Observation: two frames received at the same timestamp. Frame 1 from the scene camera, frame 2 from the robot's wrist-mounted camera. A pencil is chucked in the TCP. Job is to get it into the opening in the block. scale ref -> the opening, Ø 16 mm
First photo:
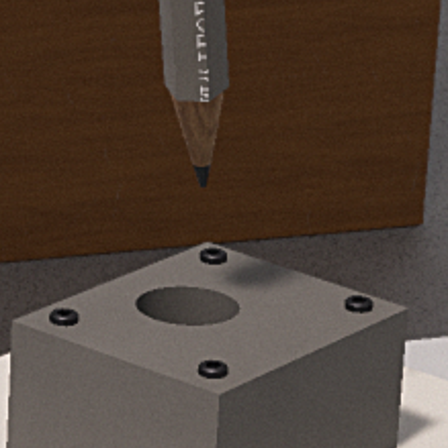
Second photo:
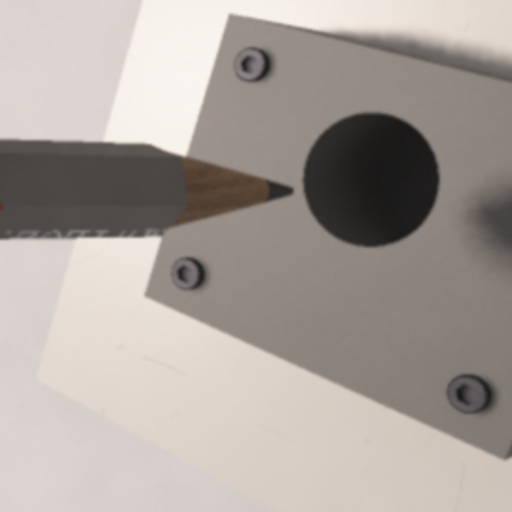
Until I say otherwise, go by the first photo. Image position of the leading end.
(203, 186)
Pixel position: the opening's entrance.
(187, 305)
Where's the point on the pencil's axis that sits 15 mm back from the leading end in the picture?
(198, 104)
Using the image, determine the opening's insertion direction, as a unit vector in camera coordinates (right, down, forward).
[-0.07, 0.95, 0.31]
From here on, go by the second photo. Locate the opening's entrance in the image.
(368, 179)
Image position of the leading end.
(290, 191)
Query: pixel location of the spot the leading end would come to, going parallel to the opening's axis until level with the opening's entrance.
(369, 190)
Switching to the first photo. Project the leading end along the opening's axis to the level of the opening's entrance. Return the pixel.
(195, 306)
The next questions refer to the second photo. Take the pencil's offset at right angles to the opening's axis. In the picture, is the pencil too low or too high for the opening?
It's too low in the picture.
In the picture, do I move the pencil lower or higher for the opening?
Move it higher in the picture.
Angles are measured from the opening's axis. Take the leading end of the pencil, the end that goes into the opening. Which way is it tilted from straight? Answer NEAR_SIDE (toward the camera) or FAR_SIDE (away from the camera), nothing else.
NEAR_SIDE
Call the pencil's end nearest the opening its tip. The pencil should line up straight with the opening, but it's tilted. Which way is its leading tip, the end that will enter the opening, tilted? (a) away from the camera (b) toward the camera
b
